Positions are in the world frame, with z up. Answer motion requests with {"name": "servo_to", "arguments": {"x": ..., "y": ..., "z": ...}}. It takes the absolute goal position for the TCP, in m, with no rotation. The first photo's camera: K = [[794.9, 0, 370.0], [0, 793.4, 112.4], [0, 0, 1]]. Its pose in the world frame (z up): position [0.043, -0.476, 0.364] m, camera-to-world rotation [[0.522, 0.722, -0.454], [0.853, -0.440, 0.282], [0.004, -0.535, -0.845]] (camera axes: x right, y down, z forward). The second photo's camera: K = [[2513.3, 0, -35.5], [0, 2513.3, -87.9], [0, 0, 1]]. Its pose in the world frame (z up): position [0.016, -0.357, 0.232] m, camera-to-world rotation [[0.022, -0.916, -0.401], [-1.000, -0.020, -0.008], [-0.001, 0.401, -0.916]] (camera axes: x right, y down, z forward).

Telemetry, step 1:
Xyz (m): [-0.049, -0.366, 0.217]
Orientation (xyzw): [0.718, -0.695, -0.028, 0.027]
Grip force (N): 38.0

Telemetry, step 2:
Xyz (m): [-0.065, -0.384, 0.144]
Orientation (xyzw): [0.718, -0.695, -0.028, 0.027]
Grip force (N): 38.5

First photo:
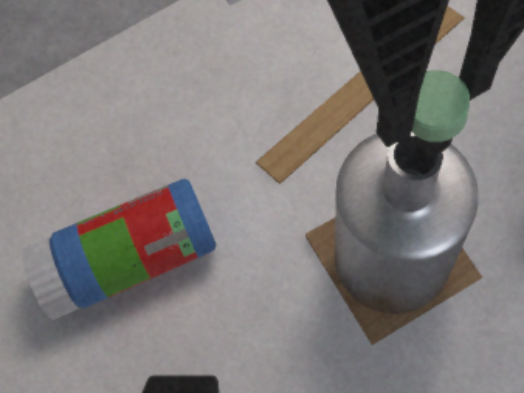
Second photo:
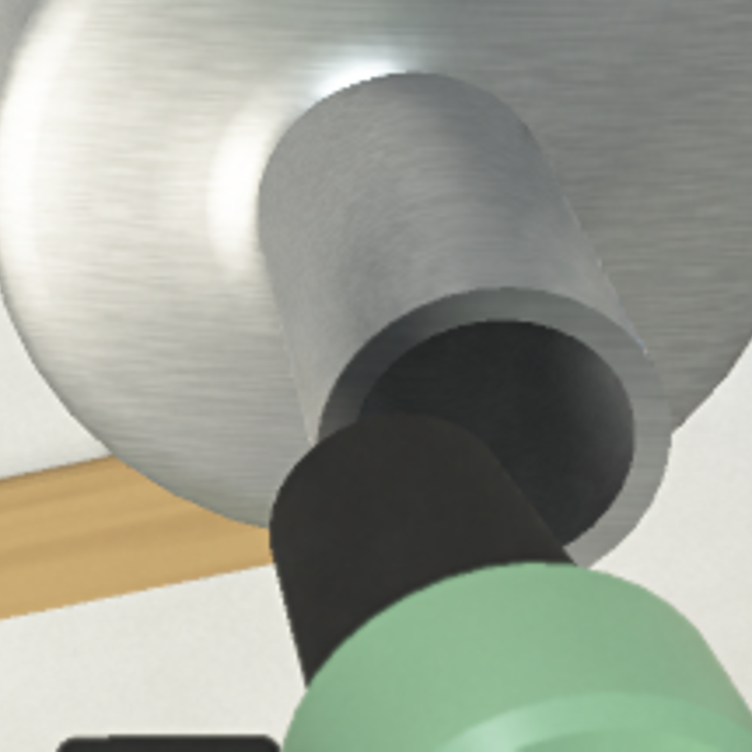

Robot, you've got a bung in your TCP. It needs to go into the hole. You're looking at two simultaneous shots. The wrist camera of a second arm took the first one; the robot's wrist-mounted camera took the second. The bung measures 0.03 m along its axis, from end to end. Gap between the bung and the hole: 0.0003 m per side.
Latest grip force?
38.5 N

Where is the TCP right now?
[-0.065, -0.384, 0.144]

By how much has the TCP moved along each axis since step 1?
[-0.016, -0.018, -0.073]

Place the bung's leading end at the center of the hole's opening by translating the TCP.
{"name": "servo_to", "arguments": {"x": -0.065, "y": -0.391, "z": 0.136}}

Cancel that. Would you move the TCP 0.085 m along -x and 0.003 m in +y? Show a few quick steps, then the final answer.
Now at [-0.065, -0.384, 0.144]
Move by [-0.085, 0.003, 0.000]
x: -0.065 - 0.085 = -0.150
y: -0.384 + 0.003 = -0.381
z: 0.144 + 0.000 = 0.144
Answer: {"name": "servo_to", "arguments": {"x": -0.150, "y": -0.381, "z": 0.144}}
